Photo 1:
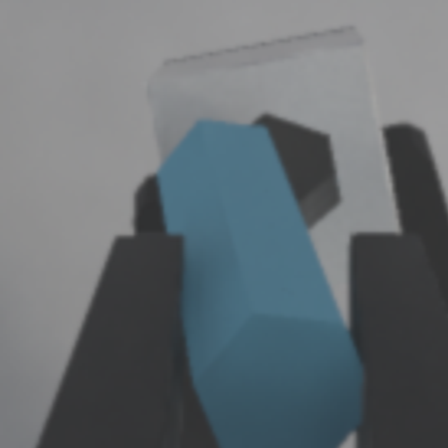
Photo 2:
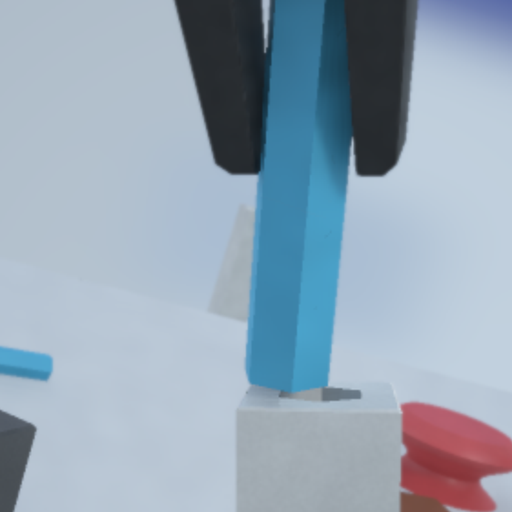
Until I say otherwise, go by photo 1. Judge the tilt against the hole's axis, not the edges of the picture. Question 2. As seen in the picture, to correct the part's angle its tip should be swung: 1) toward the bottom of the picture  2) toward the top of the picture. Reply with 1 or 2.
1

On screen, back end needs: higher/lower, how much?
Higher, 9.3°

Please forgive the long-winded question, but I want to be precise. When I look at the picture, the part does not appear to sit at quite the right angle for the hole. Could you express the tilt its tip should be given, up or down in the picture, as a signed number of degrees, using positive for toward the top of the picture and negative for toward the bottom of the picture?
-9.3°

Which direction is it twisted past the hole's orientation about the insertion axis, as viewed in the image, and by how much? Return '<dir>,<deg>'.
counterclockwise,10.7

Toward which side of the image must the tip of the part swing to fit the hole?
Right

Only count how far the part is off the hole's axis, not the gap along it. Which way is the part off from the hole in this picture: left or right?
left
